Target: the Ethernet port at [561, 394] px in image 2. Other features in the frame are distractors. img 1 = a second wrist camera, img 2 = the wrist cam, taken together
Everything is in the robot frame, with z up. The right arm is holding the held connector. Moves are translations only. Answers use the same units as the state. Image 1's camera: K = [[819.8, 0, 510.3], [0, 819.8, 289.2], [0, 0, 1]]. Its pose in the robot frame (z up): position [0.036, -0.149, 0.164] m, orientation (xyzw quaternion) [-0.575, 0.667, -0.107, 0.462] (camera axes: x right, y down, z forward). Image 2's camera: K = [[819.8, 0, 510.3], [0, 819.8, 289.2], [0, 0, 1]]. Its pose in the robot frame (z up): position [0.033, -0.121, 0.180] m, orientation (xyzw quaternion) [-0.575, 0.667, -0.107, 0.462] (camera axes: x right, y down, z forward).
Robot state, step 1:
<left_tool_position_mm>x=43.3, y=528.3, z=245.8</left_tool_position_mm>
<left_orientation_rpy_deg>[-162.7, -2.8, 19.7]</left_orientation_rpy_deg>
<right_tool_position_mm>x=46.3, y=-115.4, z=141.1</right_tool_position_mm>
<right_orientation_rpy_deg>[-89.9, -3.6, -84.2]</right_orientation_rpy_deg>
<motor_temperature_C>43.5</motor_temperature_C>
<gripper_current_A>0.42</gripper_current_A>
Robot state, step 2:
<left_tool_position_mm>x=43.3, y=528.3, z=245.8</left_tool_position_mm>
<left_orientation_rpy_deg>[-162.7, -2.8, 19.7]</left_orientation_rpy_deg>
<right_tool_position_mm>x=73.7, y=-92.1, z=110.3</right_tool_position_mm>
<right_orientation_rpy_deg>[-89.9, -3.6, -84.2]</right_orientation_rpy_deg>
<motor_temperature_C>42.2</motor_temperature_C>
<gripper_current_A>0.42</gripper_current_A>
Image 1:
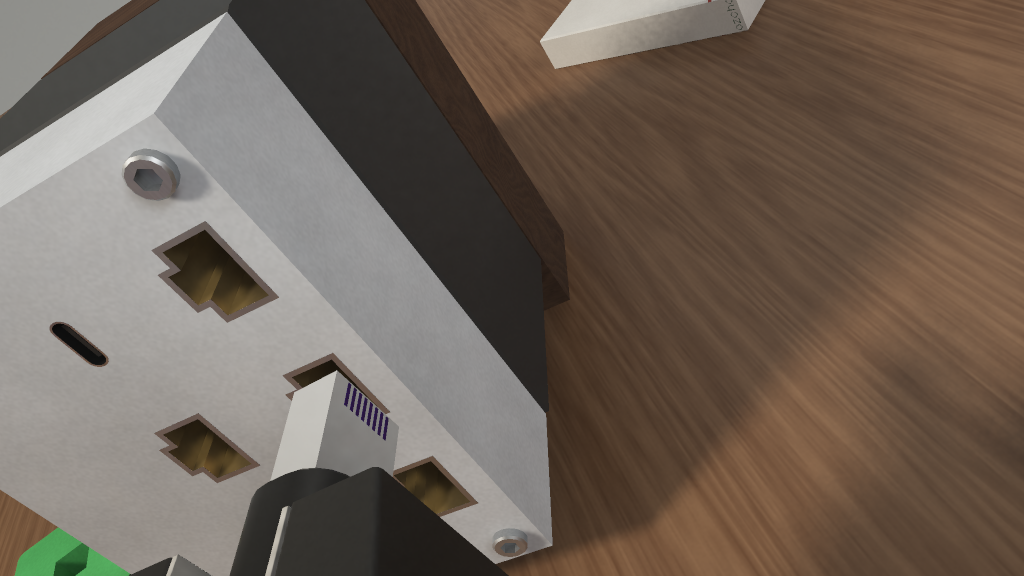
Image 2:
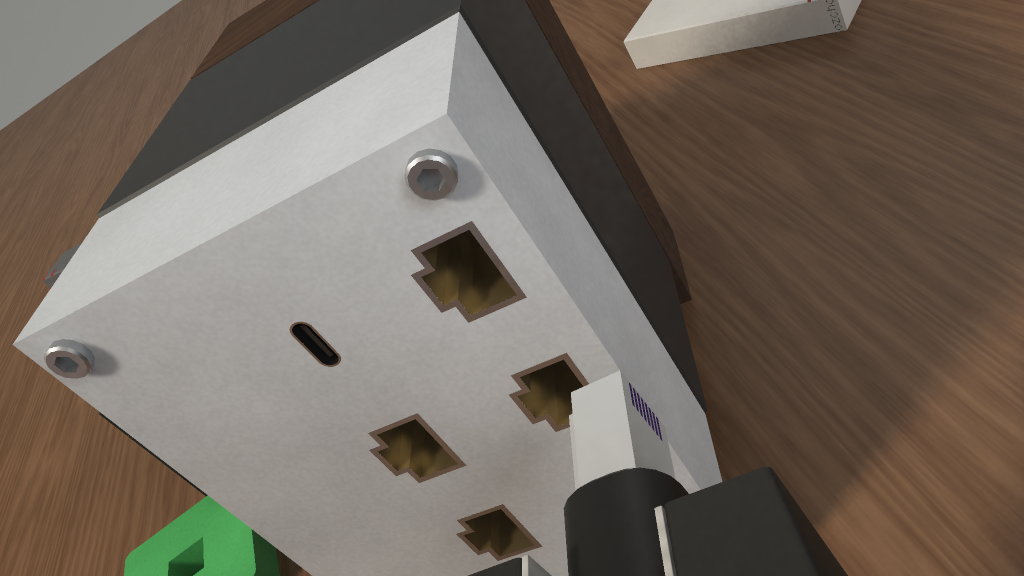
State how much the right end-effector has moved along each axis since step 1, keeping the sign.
x=27.4, y=23.3, z=-30.8

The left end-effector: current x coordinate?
43.3 mm

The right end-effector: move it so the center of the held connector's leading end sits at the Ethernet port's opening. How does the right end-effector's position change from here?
x=14.3, y=13.3, z=-9.3

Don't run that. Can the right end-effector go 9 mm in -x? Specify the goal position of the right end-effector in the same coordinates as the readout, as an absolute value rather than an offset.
x=64.7, y=-92.1, z=110.3
